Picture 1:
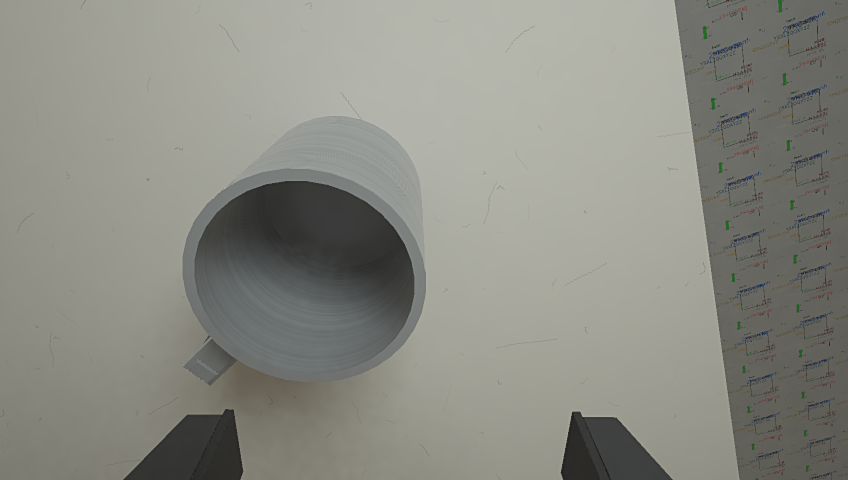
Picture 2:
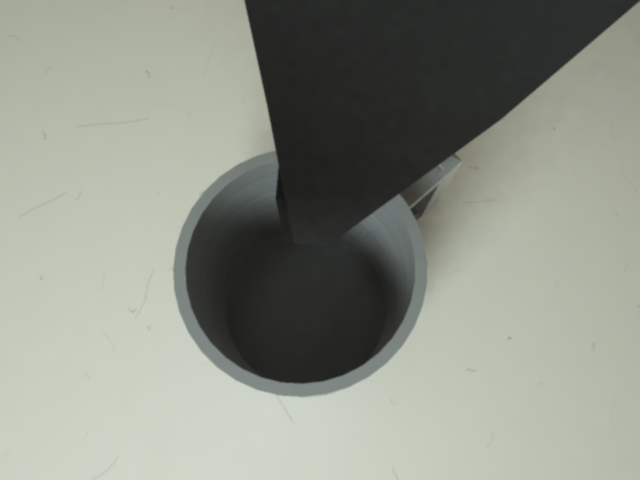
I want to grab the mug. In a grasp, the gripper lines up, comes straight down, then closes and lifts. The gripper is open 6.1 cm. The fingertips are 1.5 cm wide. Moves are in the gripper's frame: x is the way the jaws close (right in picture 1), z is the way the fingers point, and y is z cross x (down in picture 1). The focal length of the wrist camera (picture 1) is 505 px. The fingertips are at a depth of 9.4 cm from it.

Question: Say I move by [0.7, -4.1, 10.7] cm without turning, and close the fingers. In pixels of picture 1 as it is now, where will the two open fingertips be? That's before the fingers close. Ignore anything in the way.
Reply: [342, 116] and [516, 120]

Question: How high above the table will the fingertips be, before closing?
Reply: 4.0 cm

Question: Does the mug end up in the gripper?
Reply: No
